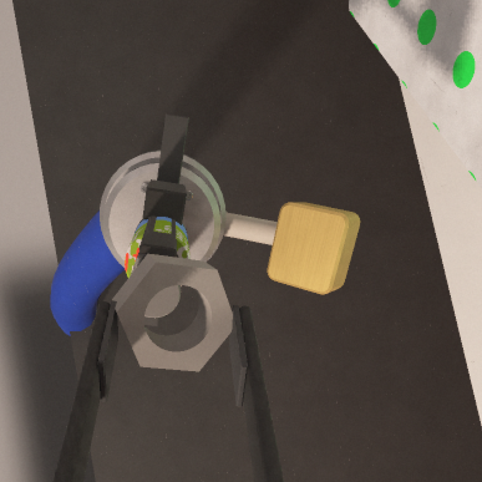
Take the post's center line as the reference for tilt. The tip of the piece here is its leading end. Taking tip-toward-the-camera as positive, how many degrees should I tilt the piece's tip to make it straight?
4 degrees
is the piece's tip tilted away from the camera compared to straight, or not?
yes
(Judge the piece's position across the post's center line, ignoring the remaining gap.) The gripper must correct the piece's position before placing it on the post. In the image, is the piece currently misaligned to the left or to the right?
To the right
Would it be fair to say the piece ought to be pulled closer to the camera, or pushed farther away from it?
pushed
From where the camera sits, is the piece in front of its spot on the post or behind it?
in front
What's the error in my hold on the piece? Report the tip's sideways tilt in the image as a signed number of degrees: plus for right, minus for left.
-11°
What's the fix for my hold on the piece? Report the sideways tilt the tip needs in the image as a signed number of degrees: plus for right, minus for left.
11°
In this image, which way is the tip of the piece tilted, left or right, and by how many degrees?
Left, 11 degrees
